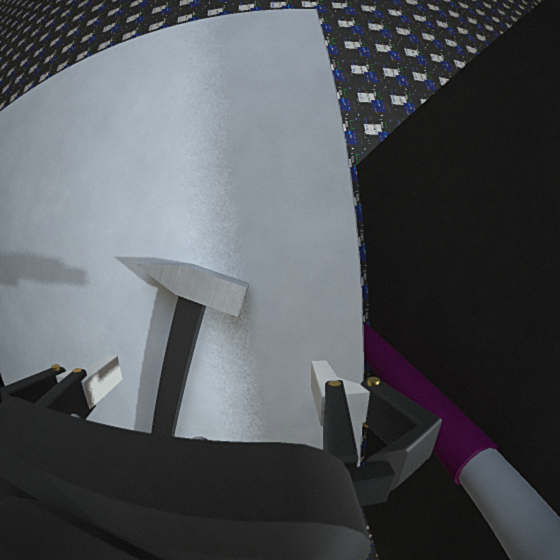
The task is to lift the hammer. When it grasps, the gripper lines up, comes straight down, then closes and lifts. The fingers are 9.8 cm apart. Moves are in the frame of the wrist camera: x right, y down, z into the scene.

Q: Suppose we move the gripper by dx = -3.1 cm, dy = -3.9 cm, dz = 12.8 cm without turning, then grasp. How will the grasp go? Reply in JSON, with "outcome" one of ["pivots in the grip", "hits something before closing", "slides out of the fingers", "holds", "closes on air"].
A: {"outcome": "holds"}

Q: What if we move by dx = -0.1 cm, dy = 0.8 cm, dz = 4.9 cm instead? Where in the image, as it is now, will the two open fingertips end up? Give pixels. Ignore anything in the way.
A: [156, 358] and [300, 361]

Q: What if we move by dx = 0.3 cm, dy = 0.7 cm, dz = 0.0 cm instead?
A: [125, 380] and [316, 387]
